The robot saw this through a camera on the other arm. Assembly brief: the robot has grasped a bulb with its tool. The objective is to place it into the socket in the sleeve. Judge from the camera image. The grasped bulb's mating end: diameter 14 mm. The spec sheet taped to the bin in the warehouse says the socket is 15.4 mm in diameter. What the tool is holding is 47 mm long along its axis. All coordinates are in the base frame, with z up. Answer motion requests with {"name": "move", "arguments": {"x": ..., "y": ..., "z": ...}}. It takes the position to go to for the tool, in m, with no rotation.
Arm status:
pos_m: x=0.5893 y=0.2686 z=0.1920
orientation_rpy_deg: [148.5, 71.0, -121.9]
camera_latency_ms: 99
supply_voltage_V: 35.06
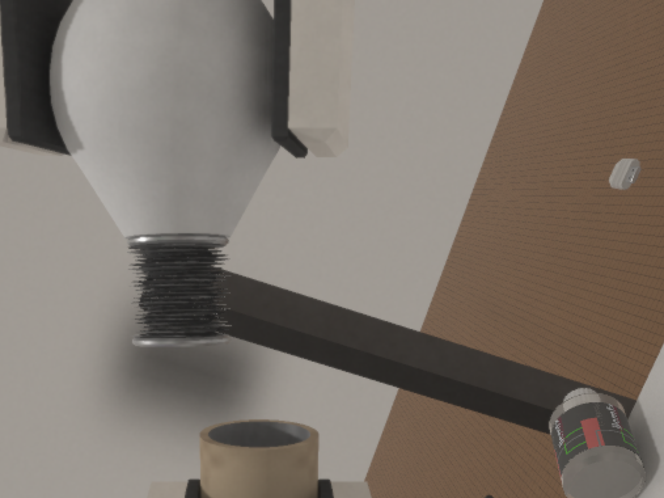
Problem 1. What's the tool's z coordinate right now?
0.1920
